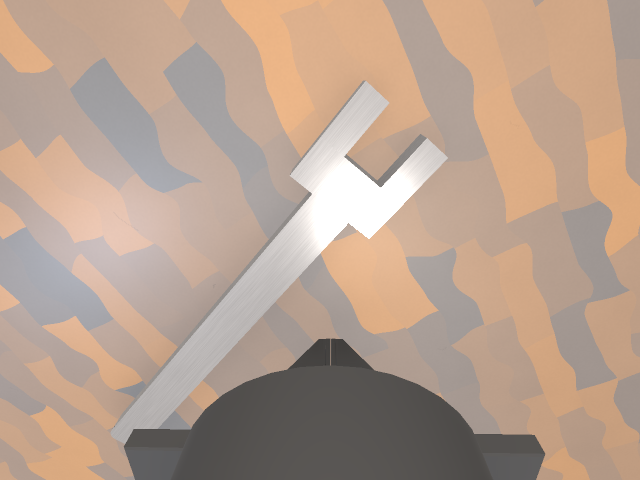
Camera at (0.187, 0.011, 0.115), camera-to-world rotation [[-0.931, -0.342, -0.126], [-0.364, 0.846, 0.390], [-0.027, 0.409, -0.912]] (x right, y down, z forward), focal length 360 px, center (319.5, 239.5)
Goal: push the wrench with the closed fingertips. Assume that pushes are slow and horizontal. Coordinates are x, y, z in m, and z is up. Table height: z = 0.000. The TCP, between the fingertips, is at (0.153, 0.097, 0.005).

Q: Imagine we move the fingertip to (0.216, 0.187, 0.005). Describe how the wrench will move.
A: It slides along with almost no turn.

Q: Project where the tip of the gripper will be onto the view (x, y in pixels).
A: (130, 444)

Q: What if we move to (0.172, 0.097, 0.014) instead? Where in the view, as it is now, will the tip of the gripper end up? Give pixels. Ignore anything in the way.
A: (279, 343)

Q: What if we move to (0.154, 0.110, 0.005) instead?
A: (315, 365)
